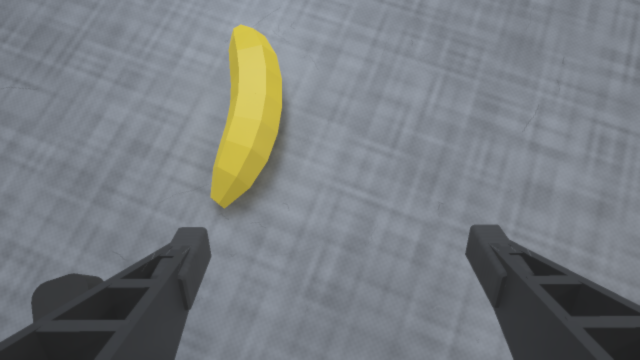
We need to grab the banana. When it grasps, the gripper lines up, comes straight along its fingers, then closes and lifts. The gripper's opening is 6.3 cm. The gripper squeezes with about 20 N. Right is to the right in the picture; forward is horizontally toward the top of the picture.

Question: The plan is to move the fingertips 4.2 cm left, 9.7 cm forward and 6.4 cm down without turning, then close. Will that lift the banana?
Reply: No
